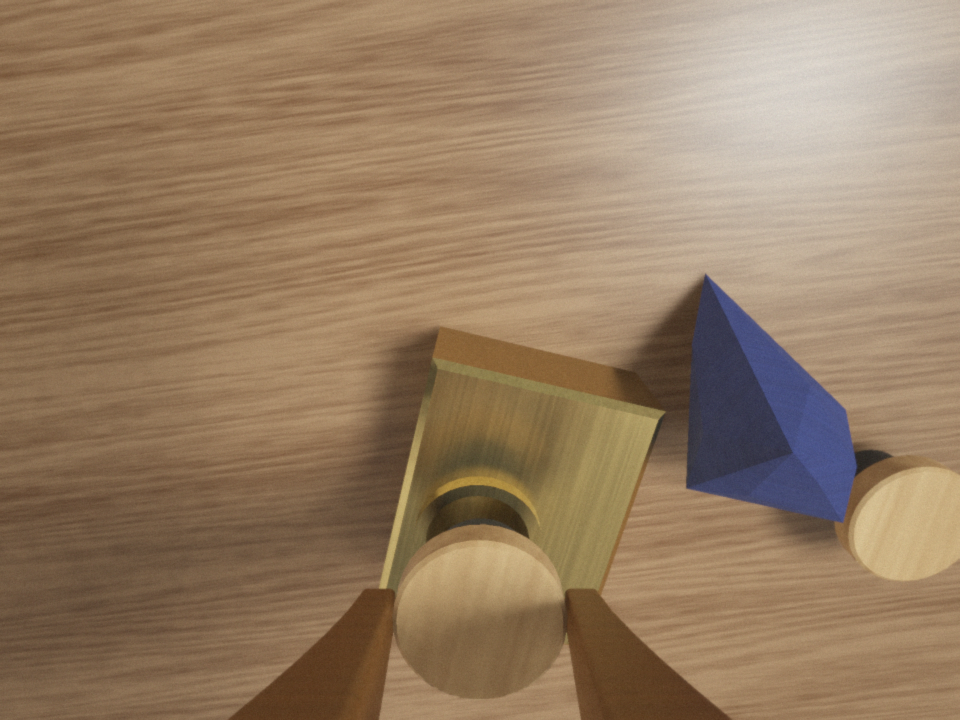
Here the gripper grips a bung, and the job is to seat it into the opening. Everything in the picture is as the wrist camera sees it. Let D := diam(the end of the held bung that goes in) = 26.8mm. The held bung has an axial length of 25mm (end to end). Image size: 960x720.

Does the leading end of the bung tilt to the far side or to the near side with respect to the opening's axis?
Far side
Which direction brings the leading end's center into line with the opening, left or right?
Left
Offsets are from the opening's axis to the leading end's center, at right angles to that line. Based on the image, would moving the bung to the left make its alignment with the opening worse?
No
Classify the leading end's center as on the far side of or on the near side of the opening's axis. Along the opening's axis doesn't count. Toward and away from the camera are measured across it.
Far side
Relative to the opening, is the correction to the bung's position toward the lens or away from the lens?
Toward the lens
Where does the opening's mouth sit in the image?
(477, 542)
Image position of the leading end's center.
(480, 565)
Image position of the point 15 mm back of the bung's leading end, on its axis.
(480, 597)
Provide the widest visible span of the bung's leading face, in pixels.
100
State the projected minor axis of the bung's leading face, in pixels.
92
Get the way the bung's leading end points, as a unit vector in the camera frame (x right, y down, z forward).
[0.01, -0.17, 0.98]
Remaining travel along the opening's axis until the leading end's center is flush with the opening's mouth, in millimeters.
7.8 mm
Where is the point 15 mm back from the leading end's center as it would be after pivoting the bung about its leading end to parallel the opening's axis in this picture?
(480, 604)
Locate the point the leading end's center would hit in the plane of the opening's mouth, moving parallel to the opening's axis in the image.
(480, 547)
